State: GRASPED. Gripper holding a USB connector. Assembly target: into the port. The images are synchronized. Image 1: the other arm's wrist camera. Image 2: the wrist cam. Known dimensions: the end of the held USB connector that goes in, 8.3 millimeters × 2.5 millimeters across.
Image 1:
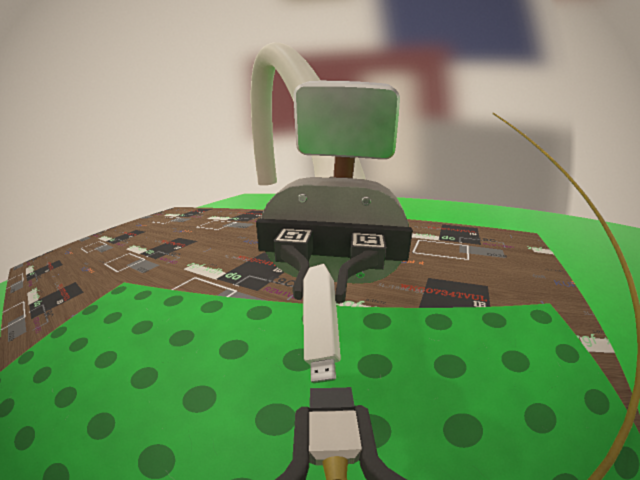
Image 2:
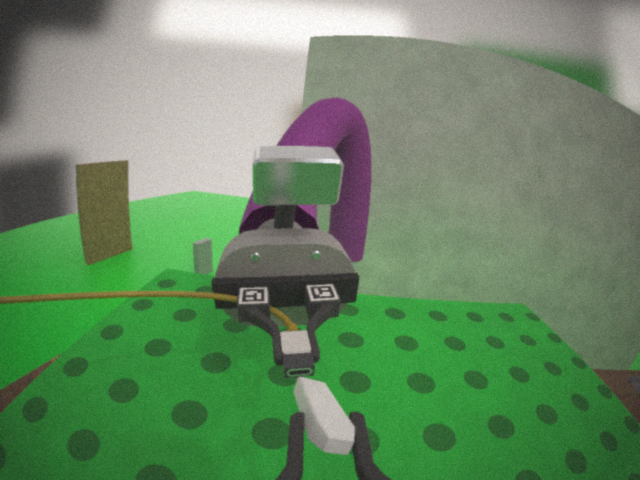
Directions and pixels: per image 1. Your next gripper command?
Swing the USB connector's tail end 30 deg away from the viewer, pivoting on its leading end. Roll it 23 deg anticlockwise, as seen from its tail end. Shift the USB connector 1.8 mm to the right and 0.9 mm away from the viewer. Then push it straight in.
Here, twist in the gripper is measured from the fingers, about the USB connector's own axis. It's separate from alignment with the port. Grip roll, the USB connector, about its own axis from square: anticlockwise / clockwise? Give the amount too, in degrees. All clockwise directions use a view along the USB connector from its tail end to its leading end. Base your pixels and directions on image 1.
clockwise, 19 deg
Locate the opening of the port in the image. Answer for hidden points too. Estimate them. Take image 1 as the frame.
(330, 394)
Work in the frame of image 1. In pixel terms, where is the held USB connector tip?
(323, 381)
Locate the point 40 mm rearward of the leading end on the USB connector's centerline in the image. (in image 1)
(318, 281)
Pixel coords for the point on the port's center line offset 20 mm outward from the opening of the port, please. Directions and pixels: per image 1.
(327, 355)
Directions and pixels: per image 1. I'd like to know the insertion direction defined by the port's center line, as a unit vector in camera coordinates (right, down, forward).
[0.00, 0.26, -0.97]
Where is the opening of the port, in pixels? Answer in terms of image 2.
(299, 372)
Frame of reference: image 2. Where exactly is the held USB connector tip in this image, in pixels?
(306, 380)
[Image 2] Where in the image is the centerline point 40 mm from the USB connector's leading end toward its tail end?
(331, 433)
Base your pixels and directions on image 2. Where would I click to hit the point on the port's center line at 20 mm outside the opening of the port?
(306, 412)
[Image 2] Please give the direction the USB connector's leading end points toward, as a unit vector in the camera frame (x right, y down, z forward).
[-0.18, 0.12, 0.98]
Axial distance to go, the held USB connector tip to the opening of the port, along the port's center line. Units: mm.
5.5 mm
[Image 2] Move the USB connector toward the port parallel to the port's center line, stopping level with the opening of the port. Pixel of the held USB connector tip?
(304, 370)
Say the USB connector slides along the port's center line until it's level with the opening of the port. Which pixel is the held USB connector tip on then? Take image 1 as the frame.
(324, 393)
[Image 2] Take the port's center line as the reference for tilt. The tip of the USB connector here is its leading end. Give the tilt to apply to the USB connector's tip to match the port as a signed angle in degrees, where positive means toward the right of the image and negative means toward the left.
+5°
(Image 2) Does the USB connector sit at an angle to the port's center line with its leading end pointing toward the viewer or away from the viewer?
away
